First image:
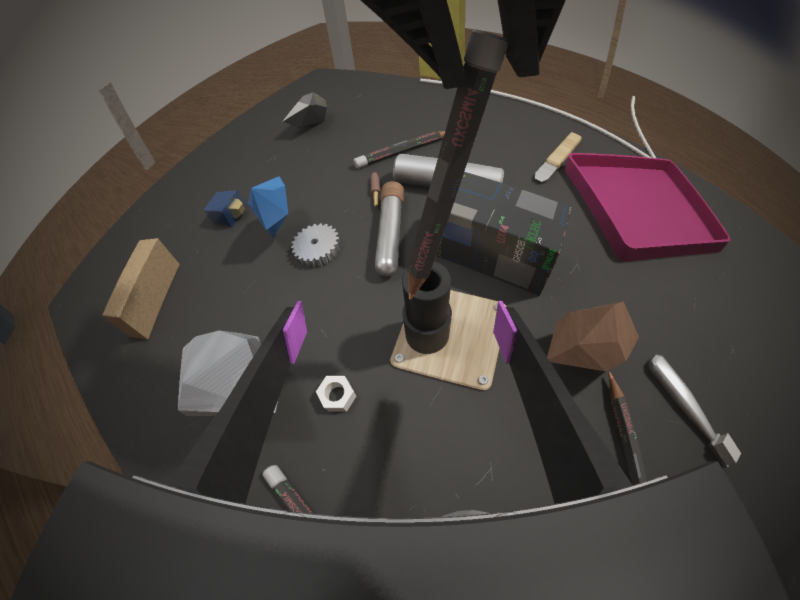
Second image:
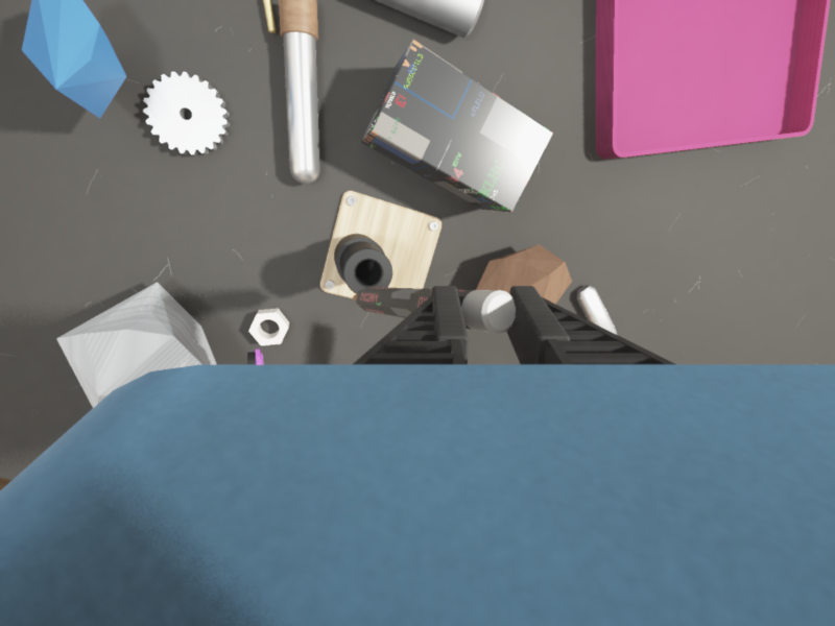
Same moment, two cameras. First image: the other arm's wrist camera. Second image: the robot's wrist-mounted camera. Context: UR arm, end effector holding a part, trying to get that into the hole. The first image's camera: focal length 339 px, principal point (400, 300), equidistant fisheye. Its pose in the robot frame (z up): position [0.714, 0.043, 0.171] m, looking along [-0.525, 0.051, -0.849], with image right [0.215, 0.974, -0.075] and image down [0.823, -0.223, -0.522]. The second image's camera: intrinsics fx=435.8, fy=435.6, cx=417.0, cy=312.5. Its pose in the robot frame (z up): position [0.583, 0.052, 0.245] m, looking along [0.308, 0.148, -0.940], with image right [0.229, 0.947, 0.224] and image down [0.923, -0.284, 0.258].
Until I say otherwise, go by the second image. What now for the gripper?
Tilt the part's back end 15° left and 10° down in the image, pivoting on its leading end. Shift the part 7.8 mm right and 11.2 mm up in the image. Then guide it straight in.
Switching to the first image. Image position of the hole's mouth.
(426, 279)
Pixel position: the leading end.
(410, 298)
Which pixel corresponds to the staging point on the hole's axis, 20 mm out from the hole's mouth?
(426, 252)
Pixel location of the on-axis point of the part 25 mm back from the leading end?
(422, 258)
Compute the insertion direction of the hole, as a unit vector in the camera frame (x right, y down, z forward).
[0.08, 0.52, 0.85]
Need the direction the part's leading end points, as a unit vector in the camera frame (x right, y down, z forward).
[-0.18, 0.65, 0.74]
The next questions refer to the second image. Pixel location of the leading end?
(353, 297)
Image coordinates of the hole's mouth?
(368, 273)
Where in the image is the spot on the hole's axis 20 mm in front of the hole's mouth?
(374, 281)
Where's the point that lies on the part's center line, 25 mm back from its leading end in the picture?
(372, 299)
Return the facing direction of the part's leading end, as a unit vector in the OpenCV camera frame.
[-0.46, -0.06, 0.89]
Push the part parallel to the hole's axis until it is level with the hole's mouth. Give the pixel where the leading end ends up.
(353, 296)
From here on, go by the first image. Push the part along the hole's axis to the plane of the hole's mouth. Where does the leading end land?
(410, 299)
